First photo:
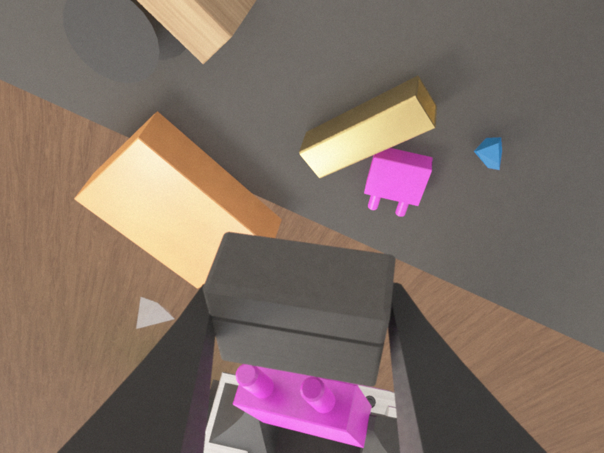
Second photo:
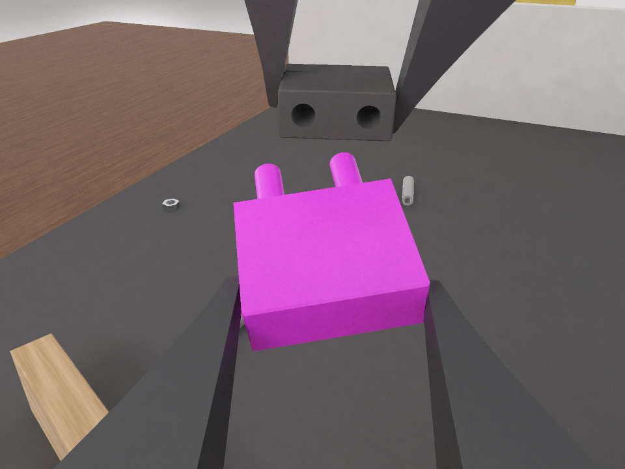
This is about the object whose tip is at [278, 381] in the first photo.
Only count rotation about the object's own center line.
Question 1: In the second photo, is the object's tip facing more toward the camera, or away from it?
away

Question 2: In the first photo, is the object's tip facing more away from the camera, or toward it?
toward

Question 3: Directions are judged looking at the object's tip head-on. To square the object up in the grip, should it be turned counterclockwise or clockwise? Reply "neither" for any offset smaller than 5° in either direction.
neither

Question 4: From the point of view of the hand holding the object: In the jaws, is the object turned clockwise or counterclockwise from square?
counterclockwise
